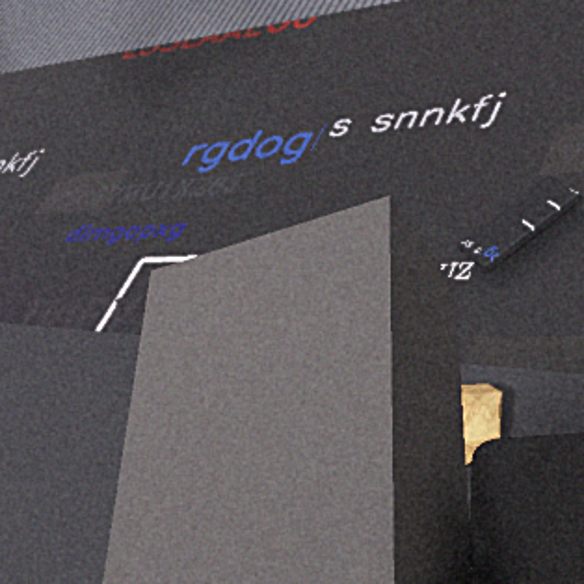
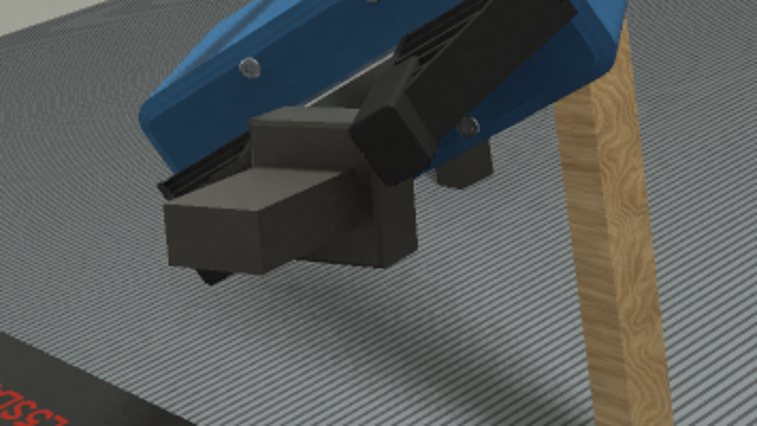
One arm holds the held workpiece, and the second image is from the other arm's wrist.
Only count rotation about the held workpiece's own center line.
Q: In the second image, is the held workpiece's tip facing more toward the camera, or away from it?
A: toward
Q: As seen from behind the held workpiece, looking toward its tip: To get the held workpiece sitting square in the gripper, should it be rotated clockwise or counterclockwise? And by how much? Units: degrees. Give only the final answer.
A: 28° clockwise
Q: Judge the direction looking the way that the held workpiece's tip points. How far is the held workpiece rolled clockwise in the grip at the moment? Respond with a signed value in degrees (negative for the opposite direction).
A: -28
